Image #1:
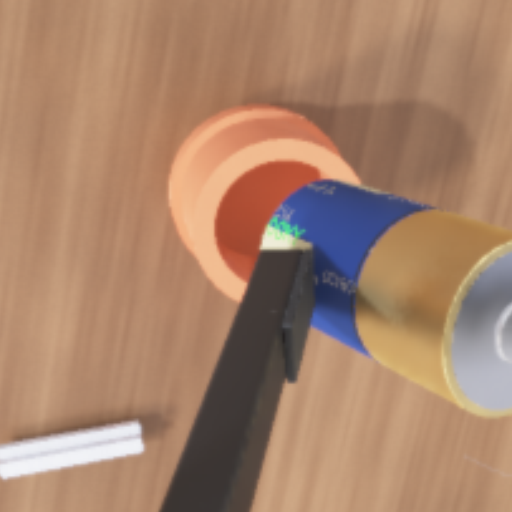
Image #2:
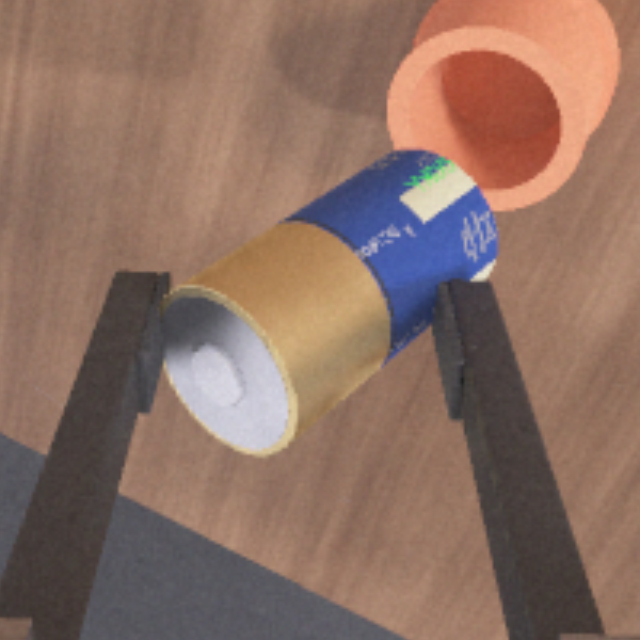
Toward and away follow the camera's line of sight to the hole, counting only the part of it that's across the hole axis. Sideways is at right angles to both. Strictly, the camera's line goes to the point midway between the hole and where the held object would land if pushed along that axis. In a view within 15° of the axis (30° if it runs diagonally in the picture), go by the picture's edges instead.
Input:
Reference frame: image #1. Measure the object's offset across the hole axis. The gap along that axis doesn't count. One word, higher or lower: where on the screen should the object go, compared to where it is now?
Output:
lower
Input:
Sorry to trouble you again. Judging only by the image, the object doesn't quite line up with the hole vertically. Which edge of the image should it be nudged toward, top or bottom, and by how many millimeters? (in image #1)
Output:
Bottom, 4.2 mm
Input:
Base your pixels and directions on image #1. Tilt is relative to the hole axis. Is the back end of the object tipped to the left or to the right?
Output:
right
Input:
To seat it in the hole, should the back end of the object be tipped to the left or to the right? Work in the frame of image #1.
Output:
left
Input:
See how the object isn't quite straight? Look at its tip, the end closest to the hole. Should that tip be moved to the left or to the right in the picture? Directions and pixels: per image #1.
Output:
Right
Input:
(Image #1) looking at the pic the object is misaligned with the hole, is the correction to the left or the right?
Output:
to the left
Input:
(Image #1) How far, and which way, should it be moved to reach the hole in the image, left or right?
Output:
1.7 mm left
